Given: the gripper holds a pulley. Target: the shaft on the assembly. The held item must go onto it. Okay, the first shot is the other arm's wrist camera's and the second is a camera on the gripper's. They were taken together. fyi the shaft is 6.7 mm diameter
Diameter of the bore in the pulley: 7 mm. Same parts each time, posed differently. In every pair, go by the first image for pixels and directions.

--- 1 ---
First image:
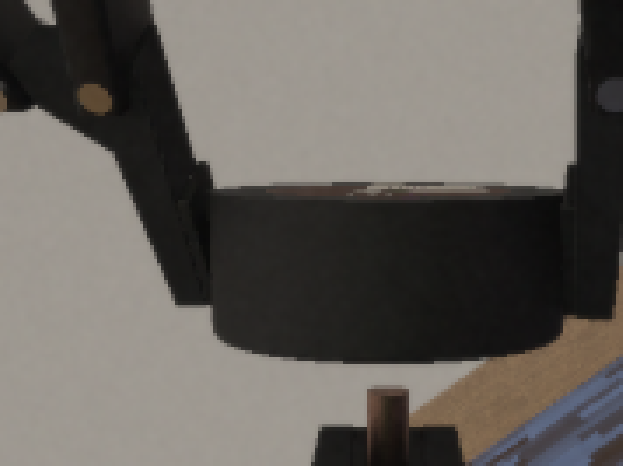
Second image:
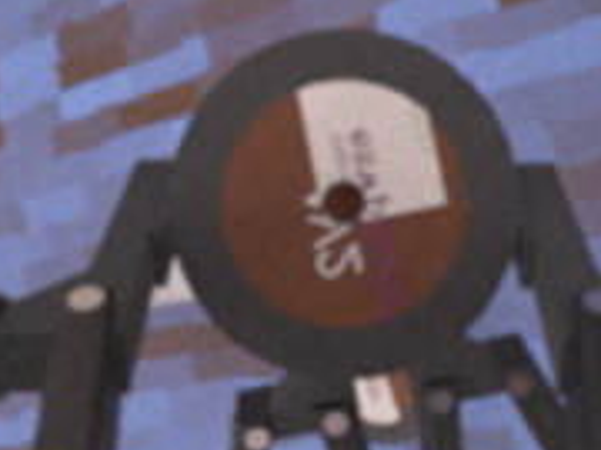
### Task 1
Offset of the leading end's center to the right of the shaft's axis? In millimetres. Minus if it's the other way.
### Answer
0.0

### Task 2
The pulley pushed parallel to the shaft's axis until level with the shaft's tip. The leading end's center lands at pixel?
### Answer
(388, 391)

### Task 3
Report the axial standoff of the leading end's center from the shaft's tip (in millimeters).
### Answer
9.3

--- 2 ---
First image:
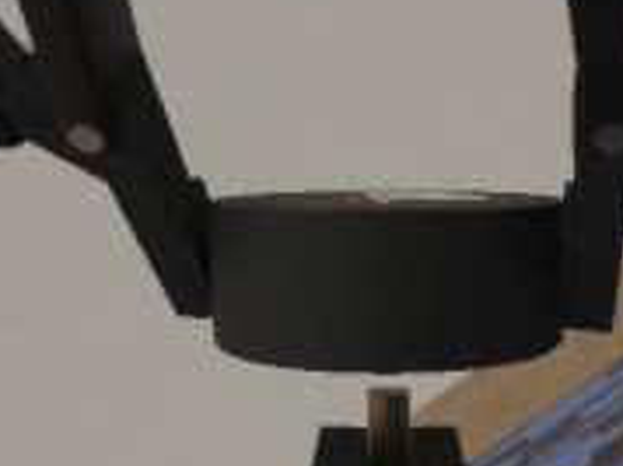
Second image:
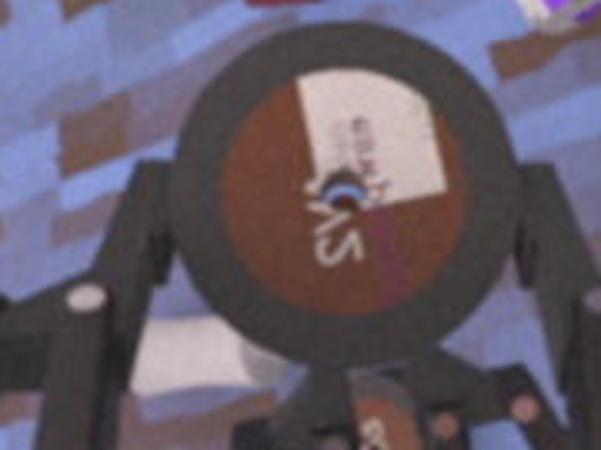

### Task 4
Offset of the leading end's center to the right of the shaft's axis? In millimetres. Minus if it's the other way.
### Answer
0.0

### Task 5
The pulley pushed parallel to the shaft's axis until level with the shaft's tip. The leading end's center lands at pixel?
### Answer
(388, 391)

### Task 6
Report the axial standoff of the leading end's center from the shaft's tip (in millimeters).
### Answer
8.0

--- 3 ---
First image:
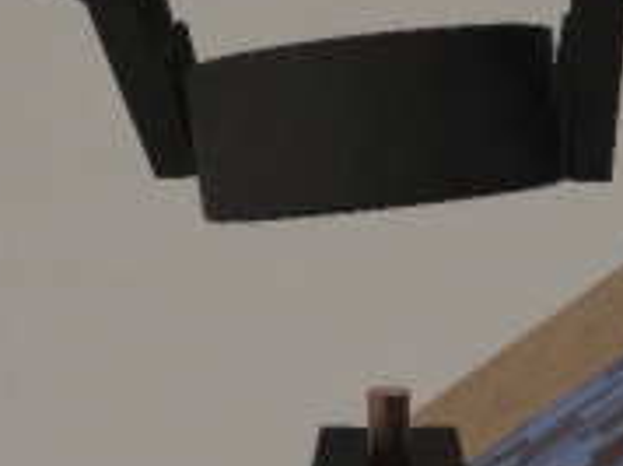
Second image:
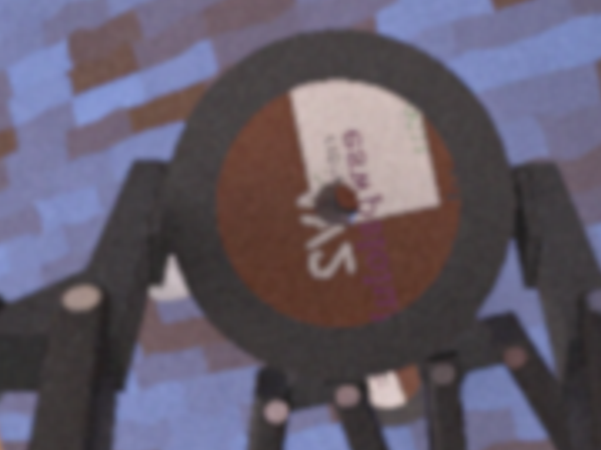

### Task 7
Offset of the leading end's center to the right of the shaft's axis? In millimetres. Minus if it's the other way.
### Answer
-0.7

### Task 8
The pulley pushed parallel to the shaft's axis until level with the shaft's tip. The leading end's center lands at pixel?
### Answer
(384, 393)

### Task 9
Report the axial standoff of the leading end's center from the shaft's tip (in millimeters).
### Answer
29.1

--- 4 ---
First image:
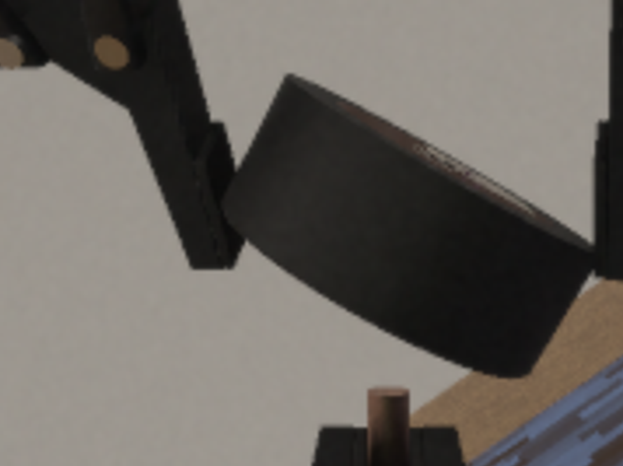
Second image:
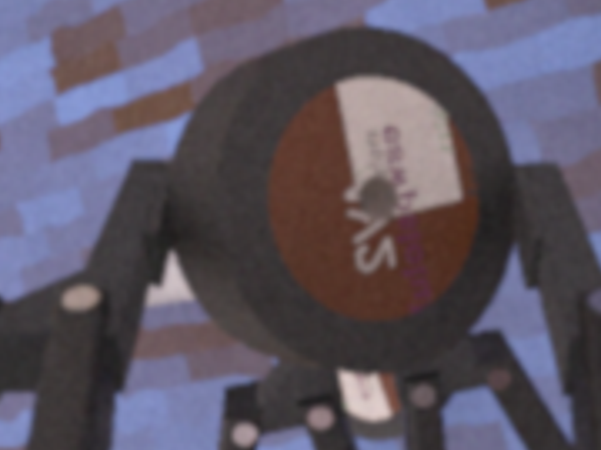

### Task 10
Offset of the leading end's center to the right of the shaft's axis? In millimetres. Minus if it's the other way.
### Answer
-1.8

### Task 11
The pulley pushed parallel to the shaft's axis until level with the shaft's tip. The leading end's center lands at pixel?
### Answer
(377, 390)

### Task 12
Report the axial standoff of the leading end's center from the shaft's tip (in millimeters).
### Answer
16.0

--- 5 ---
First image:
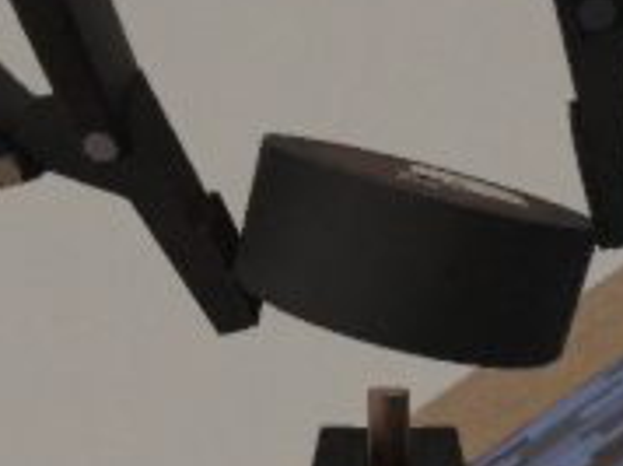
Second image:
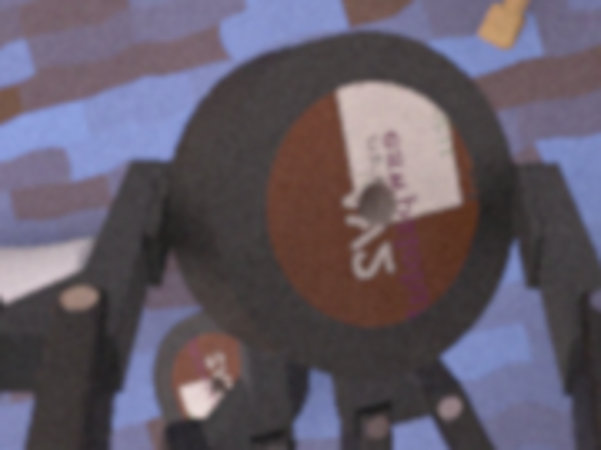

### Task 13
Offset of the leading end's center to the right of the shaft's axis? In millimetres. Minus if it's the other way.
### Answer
1.4

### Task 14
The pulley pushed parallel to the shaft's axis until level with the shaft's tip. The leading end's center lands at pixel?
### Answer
(397, 383)

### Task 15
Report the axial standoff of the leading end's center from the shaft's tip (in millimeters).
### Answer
11.5
